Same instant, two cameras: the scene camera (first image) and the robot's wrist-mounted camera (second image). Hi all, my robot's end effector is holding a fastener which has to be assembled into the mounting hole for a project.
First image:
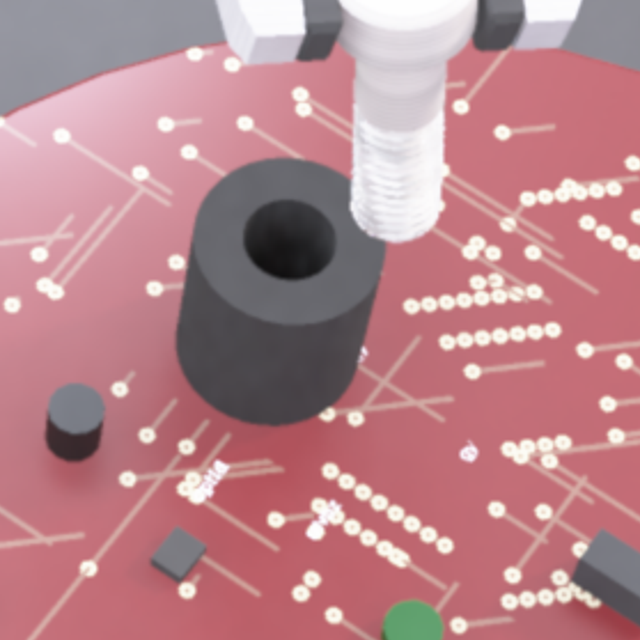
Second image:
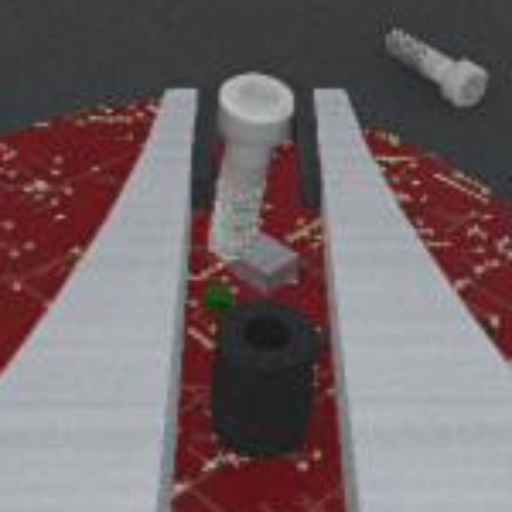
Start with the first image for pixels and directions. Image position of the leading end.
(395, 209)

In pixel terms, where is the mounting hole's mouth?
(289, 239)

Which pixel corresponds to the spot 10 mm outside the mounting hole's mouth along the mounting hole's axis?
(305, 164)

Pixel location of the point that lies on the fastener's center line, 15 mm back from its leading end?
(400, 66)

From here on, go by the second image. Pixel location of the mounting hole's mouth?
(266, 333)

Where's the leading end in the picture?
(230, 244)

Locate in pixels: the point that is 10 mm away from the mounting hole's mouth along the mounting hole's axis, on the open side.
(271, 270)

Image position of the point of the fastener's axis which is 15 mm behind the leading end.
(246, 156)

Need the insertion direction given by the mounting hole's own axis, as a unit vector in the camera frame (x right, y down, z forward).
[-0.06, 0.91, 0.41]

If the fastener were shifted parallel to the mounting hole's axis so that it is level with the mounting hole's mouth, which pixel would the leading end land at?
(225, 309)

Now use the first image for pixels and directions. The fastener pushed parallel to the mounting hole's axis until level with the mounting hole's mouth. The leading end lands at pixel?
(375, 287)

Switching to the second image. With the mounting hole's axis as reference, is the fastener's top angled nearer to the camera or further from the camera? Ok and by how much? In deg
7.0° nearer

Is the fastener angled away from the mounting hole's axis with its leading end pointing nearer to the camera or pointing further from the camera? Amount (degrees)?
7.0° further

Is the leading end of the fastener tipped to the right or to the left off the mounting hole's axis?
Left

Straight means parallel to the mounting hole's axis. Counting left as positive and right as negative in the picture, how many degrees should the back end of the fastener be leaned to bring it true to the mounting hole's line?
5.5°

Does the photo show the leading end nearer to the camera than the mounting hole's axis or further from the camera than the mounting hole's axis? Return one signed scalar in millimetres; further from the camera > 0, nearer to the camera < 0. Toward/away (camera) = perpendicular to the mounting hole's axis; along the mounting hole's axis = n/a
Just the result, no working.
4

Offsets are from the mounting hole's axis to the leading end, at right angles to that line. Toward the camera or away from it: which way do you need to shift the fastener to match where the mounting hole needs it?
Toward
